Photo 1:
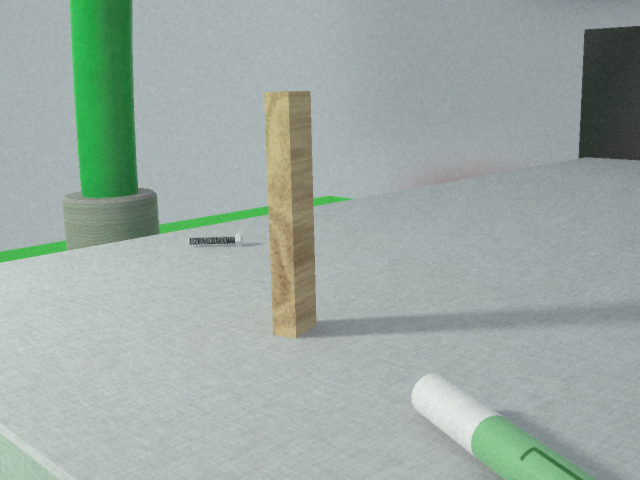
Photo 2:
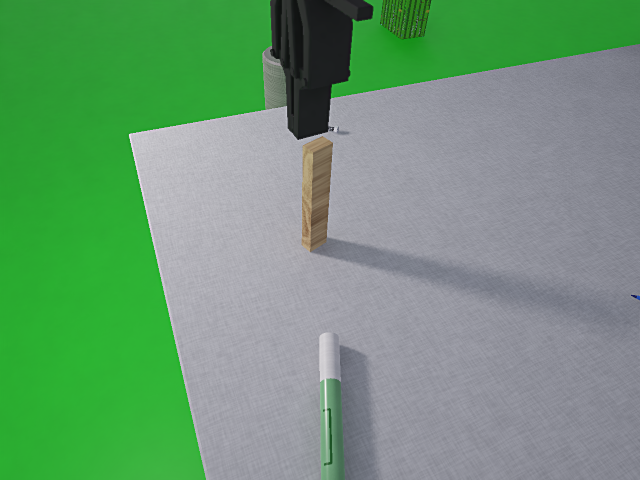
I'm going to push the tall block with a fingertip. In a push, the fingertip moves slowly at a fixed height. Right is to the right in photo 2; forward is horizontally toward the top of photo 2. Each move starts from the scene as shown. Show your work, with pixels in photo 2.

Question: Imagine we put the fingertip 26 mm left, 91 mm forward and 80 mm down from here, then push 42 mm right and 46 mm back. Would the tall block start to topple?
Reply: Center of mass: (315, 199)
Path: (280, 151) to (324, 182)
The push is 81 mm up, and the edge of the base is 7 mm past the center of mass.
Tipping takes table friction over about 0.1, and most tables have more.
Answer: Yes.

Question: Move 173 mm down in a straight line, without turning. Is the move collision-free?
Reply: Path of the gripper's tip: (307, 130) to (304, 286)
Height above the table: 161 mm to -12 mm
After 162 mm, a finger hits the table at (294, 283).
Answer: No

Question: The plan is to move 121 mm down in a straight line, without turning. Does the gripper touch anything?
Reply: Path of the gripper's tip: (307, 130) to (305, 250)
Height above the table: 161 mm to 40 mm
Nothing is in the way.
Answer: No.

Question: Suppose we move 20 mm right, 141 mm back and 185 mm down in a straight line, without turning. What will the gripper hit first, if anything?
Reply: Path of the gripper's tip: (307, 130) to (326, 442)
Height above the table: 161 mm to -24 mm
After 184 mm, a finger hits the marker at (330, 375).
Answer: The marker
